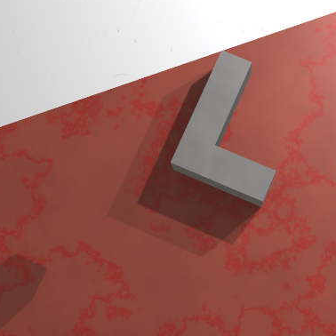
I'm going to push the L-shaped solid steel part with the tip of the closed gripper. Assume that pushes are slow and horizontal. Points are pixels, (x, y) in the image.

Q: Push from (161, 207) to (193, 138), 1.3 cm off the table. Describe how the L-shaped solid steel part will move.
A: It slides, and turns clockwise by about 20° (seen from above).

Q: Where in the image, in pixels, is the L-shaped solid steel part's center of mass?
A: (221, 136)

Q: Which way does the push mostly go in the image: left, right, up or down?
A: up
